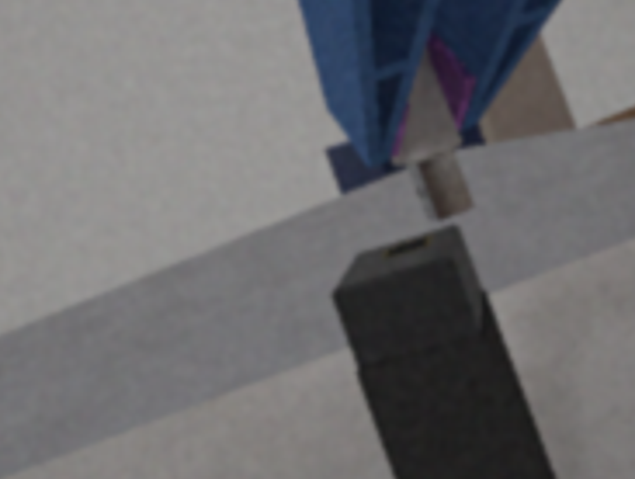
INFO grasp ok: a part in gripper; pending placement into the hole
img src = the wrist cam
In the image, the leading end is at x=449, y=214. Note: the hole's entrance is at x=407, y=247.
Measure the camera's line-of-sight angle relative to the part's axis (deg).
80°

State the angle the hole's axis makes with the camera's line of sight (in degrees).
79°

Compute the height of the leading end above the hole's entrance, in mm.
2.8 mm

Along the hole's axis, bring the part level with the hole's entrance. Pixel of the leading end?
x=455, y=227

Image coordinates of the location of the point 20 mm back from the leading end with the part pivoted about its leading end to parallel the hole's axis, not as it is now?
x=413, y=117

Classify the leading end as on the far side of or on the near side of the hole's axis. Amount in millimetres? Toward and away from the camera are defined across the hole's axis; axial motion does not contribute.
Unclear from this view: probably between 6.0 mm to the near side and 9.0 mm to the far side. A closer look or another angle would help.

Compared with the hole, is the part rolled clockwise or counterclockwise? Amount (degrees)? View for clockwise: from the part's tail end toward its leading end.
Hard to tell from this view: somewhere between 4° counterclockwise and 43° counterclockwise. A closer look or another angle would help.

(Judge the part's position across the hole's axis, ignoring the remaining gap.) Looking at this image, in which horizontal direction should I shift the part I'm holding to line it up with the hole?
To the left.

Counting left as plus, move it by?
9.8 mm

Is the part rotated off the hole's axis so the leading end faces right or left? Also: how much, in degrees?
0°
